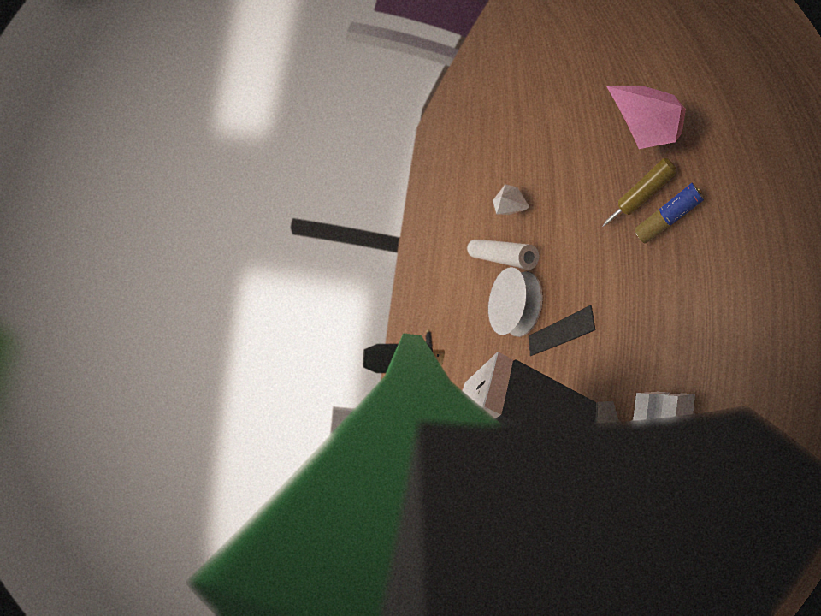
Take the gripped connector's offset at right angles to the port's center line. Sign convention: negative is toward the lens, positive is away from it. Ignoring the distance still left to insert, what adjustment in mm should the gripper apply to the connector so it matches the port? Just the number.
-3
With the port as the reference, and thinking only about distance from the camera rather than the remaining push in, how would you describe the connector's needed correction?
Closer to the camera
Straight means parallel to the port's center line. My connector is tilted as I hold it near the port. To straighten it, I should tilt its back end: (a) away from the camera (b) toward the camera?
a
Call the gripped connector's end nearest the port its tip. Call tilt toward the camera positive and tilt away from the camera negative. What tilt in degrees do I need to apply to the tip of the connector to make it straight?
+19°
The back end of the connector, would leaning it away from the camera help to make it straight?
Yes
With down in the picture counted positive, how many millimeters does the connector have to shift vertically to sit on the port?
3 mm
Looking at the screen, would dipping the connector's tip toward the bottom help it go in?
Yes
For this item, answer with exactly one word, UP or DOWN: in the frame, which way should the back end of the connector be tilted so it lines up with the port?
UP
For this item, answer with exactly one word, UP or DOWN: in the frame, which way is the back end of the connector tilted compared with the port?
DOWN
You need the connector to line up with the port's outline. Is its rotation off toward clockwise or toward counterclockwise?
It's off toward counterclockwise.
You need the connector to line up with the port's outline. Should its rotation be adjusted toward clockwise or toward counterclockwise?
It should be adjusted toward clockwise.
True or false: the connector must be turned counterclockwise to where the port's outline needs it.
False
